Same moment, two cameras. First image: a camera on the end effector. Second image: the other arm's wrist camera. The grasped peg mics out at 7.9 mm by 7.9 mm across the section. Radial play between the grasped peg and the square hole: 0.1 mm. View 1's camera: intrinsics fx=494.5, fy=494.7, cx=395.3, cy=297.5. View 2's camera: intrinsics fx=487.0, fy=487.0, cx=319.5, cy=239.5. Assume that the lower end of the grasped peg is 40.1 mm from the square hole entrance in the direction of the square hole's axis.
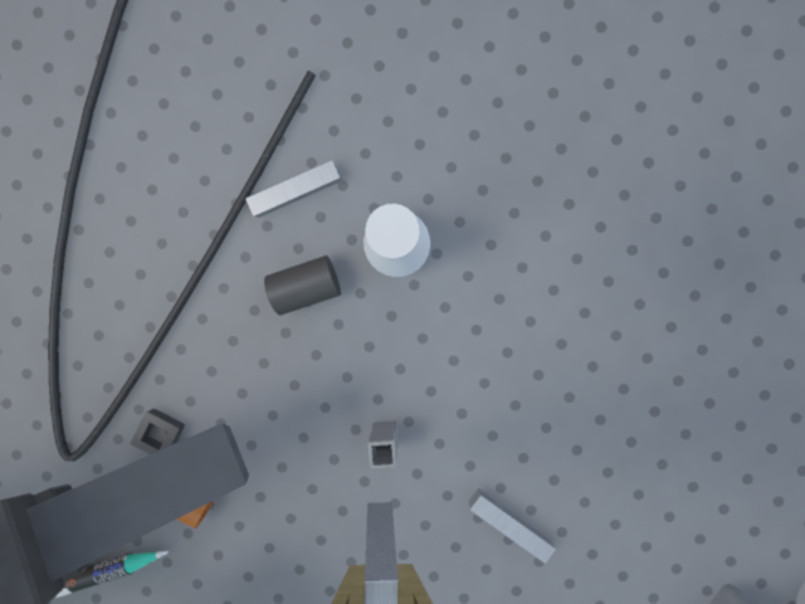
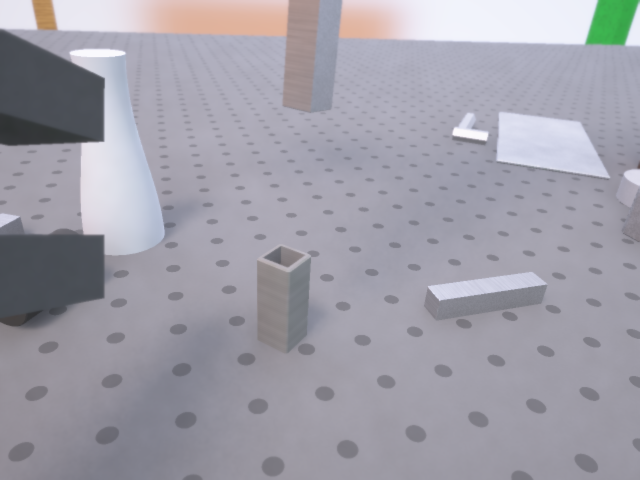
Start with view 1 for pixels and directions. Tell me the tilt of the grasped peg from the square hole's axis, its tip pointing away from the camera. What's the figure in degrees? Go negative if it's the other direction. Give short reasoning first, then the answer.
Tip at (379, 514)
30 mm back along its center line: (381, 570)
If it were straight, that would be at (373, 570)
The difference has a component of 1.4 px nearer to the camera
At about 3.75 px/mm, that's 1.4 / 3.75 = 0.4 mm
Its rear end leans asin(0.4 / 30) = 1° that way, so its tip points further from the camera
=> +1
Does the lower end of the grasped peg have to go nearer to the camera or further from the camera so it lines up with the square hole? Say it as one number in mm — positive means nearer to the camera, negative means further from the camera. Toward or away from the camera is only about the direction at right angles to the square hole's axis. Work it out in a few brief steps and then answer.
View 1: tip at (379, 514), square hole at (382, 455)
View 2: tip at (307, 108), square hole at (284, 256)
Let g be the gap along the axis, d the offset away from view 1's camera, and s the offset to the right in view 1
s ≈ 1.9 mm
In view 1 it looks 18.0 mm out along the axis: 0.35 g + 0.94 d - 0.01 s = 18.0
In view 2 it looks 33.6 mm out along the axis: 0.86 g - 0.37 d + 0.34 s = 33.6
Solving: g = 40.1 mm, d = 4.2 mm
=> +4.2
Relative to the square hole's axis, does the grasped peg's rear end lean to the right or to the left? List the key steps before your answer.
Tip at (379, 514)
30 mm back along its center line: (381, 570)
If it were straight, that would be at (373, 570)
The difference has a component of 7.6 px to the right
At about 3.86 px/mm, that's 7.6 / 3.86 = 2.0 mm
Its rear end leans asin(2.0 / 30) = 4° that way, so its tip points to the left
=> Right
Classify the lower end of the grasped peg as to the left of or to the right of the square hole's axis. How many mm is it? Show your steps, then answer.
Tip at (379, 514), square hole at (382, 455)
Gap along the axis ≈ 40.1 mm
Pushed straight in, it lands at (385, 465)
Its miss has a component of 4.8 px to the right
Scale that way ≈ 2.5 px/mm
Offset = 4.8 / 2.5 = 1.9 mm
=> 1.9 mm right
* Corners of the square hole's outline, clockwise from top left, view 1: (371, 445), (391, 444), (393, 464), (372, 465)
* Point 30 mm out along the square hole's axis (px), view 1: (377, 487)
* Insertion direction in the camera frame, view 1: [0.03, -0.05, 1.00]
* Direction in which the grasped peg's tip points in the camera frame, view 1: [-0.04, -0.04, 1.00]
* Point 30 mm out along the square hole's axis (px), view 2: (287, 147)
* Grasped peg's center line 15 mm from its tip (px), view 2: (312, 36)
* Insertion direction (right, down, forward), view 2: [-0.06, 0.88, 0.48]
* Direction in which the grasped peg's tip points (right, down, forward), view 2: [-0.09, 0.90, 0.43]
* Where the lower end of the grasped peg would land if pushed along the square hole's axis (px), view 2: (300, 260)
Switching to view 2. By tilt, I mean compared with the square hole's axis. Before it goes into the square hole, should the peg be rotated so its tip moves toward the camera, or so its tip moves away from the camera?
It should be rotated so its tip moves away from the camera.
